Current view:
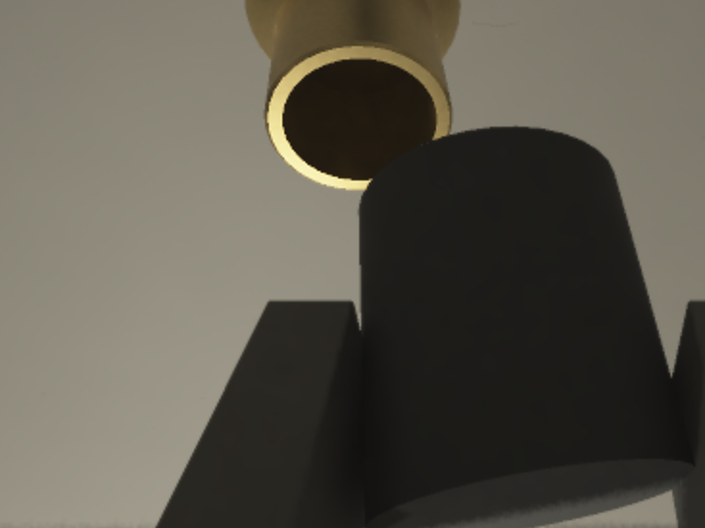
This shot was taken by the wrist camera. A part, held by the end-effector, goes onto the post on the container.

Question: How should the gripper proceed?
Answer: Swing the part's back end 3 degrees to the right and 14 degrees toward the viewer, pivoting on its leading end. Shift the part 11.8 mm to the left and 1.7 mm toward the viewer. Then push it straight on.
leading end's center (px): (490, 204)
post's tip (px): (361, 123)
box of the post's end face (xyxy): [264, 43, 452, 191]
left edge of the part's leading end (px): (360, 219)
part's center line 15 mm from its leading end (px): (511, 351)
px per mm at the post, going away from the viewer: 7.5
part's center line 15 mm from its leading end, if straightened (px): (520, 328)
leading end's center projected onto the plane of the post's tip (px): (469, 122)
